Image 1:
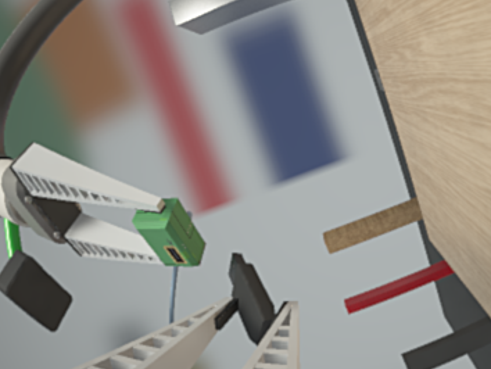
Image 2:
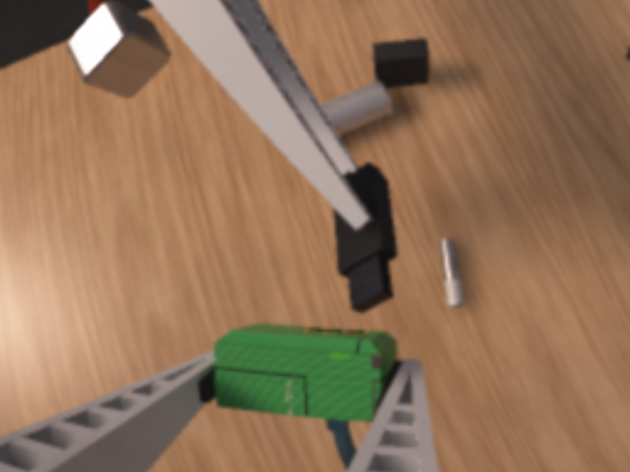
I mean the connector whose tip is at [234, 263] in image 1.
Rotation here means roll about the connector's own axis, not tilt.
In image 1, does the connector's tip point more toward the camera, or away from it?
away
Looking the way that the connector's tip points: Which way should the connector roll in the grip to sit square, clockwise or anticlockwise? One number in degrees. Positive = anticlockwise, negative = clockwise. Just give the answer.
22
